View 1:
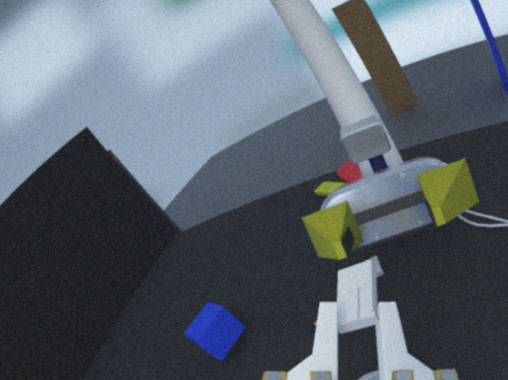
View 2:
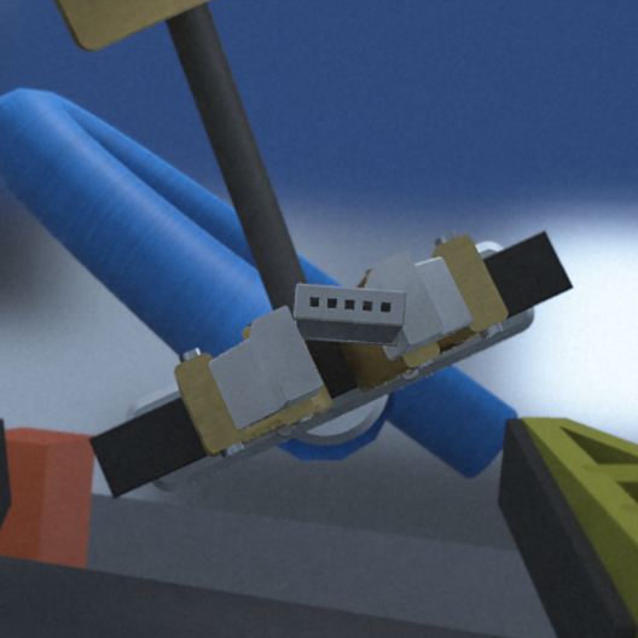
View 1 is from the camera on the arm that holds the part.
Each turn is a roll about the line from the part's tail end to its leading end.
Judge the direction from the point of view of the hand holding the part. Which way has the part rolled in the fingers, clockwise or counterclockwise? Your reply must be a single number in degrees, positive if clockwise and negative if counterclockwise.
-29.4

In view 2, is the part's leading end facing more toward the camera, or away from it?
Toward

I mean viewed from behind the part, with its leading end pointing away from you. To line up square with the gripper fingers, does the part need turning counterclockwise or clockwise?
Clockwise

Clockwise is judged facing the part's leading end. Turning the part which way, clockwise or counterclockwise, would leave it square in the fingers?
Counterclockwise

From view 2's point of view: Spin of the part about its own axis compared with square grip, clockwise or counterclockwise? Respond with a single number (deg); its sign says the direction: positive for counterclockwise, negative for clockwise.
-29.4
